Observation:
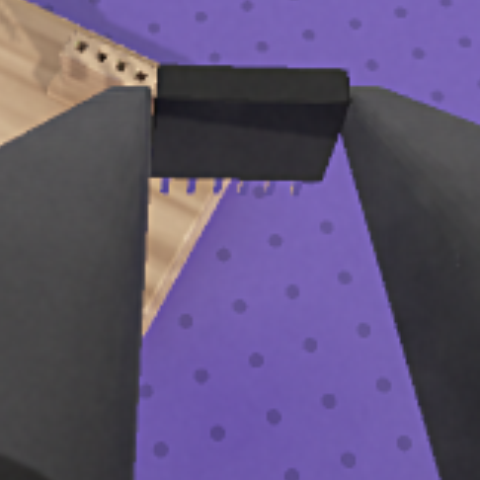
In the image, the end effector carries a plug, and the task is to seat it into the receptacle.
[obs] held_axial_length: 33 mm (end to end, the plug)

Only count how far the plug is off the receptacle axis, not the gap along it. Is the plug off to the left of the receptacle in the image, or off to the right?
It's off to the right.
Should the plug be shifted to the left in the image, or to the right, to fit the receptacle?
It should be shifted to the left.
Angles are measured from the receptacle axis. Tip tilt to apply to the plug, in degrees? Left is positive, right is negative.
-3°
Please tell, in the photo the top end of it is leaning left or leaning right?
right
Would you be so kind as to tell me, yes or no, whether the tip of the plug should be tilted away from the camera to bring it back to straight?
No
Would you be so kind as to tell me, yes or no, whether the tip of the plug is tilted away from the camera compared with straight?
Yes
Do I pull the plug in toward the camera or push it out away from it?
Push it out away from the camera, 24.3 mm.
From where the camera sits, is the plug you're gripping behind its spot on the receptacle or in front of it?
In front
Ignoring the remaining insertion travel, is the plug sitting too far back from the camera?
No.
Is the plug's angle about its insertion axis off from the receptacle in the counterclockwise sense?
Yes.
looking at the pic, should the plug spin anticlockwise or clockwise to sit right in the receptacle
clockwise
